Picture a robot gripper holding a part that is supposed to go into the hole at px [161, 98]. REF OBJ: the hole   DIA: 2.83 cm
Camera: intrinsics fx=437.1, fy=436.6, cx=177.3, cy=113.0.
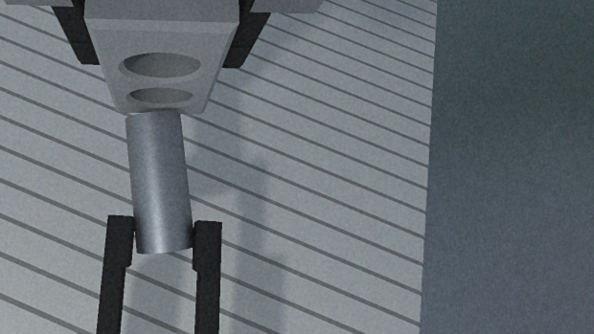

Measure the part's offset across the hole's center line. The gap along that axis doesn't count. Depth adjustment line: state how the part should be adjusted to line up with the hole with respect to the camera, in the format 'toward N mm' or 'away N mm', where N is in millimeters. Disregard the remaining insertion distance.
toward 18 mm
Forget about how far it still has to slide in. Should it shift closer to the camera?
Yes
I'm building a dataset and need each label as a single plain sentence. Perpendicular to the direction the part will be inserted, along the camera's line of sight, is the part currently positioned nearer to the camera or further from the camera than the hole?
It is positioned further from the camera.
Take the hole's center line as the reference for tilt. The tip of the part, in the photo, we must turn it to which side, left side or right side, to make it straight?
right
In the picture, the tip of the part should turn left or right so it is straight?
right
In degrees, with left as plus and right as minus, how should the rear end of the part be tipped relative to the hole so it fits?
+7°
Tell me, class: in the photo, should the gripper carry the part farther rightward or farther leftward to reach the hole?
It should carry it farther rightward.
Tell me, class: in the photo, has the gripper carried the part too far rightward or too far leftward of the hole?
It has carried it too far leftward.
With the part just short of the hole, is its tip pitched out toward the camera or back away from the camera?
Out toward the camera
